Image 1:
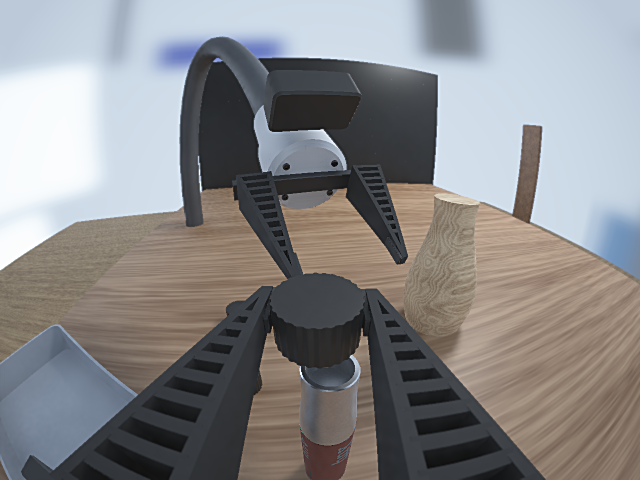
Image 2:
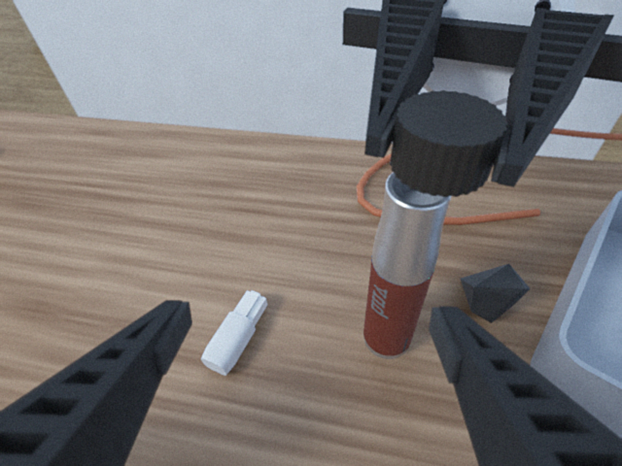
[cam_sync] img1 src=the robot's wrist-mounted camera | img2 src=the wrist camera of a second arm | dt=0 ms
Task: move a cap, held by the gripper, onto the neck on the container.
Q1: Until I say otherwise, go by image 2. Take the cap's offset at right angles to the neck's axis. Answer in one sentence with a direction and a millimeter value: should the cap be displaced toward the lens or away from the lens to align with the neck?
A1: It should be displaced 3.5 mm away from the lens.
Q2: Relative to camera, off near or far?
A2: Near
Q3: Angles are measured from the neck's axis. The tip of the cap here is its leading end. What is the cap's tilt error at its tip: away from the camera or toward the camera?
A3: The tip is off by 2° toward the camera.
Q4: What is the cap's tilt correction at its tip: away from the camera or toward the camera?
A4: The tip needs 2° away from the camera.
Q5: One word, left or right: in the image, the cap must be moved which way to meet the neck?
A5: left
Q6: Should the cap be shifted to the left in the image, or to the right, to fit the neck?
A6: It should be shifted to the left.
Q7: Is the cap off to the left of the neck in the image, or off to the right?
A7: It's off to the right.
